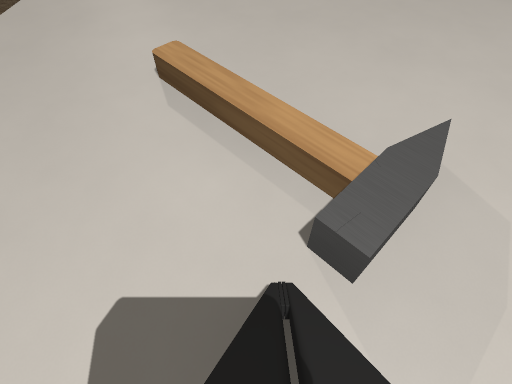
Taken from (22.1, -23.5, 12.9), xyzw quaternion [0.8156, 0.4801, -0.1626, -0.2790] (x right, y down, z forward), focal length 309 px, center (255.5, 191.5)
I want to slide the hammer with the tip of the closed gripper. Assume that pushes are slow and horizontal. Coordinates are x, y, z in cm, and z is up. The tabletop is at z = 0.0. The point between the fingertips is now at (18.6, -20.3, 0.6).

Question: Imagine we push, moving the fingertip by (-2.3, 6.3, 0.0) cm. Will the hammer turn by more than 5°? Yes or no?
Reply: No

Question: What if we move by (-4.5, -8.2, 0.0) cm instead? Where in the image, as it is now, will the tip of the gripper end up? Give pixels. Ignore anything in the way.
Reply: (51, 287)
